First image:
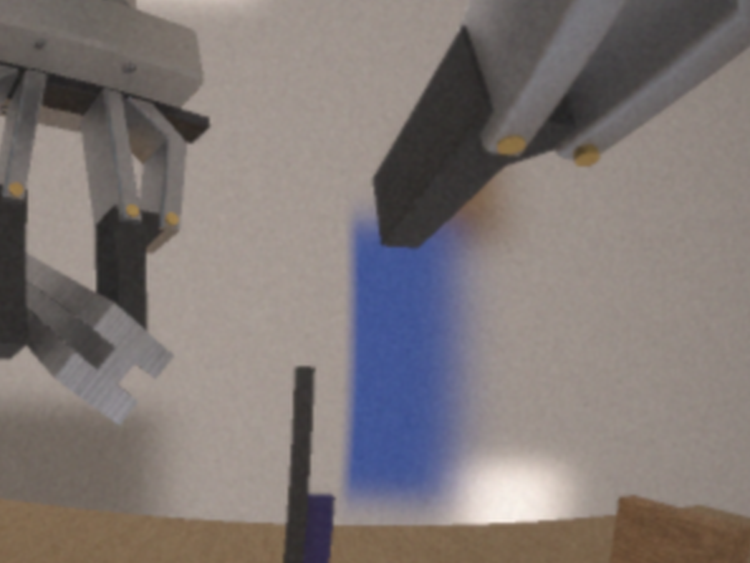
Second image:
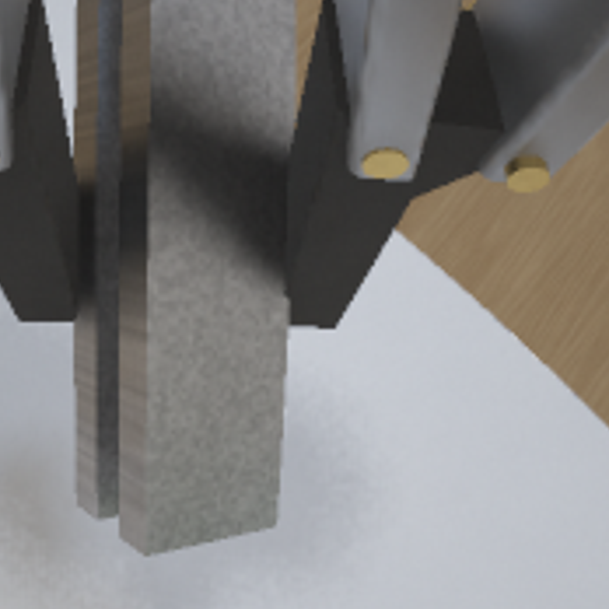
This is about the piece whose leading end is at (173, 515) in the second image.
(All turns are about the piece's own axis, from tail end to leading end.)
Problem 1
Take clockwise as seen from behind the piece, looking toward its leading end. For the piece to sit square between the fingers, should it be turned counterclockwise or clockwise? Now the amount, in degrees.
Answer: 31.3 deg clockwise
